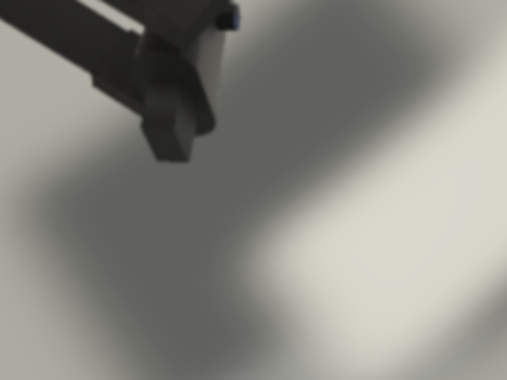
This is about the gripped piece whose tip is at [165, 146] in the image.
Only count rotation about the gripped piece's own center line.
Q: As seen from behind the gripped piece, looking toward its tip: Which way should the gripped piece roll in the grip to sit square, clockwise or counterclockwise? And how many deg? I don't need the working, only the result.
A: counterclockwise, 15°

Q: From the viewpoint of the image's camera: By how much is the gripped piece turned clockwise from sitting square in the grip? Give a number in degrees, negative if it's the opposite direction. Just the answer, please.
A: -15

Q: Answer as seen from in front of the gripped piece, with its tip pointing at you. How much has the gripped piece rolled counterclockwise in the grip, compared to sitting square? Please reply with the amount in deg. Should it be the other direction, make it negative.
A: 15
